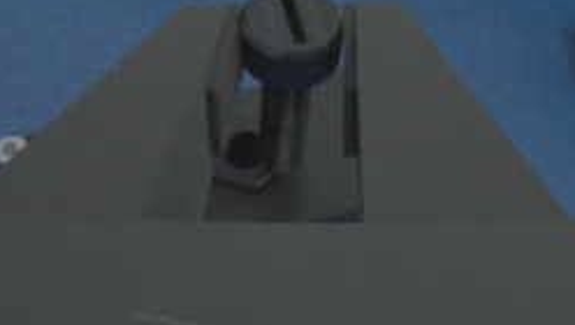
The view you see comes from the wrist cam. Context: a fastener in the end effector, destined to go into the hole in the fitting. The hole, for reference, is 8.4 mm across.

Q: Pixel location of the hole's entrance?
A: (245, 149)
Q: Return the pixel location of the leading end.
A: (280, 159)
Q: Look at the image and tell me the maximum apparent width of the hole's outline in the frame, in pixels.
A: 47
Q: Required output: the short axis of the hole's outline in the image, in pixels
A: 38
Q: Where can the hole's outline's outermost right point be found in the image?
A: (269, 147)
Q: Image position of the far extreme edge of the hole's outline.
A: (243, 131)
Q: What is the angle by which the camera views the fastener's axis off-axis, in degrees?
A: 36
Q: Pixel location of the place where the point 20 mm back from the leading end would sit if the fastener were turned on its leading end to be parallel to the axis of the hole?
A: (273, 83)
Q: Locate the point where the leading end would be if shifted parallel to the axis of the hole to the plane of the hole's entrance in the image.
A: (280, 164)
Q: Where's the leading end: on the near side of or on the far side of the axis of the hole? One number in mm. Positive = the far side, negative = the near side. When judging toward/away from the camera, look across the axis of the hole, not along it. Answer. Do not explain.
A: -3.9
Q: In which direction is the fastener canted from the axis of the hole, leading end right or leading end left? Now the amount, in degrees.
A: 6 deg left
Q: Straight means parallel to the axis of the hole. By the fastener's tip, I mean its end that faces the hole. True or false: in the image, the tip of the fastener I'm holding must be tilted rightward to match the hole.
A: True
